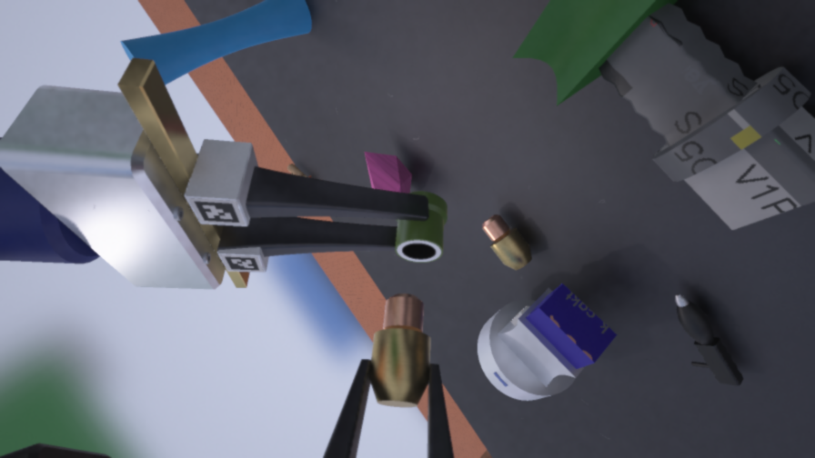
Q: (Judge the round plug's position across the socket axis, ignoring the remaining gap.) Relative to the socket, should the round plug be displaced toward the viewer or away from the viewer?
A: Away from the viewer
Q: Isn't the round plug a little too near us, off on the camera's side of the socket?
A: Yes
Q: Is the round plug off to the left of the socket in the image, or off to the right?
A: It's off to the left.
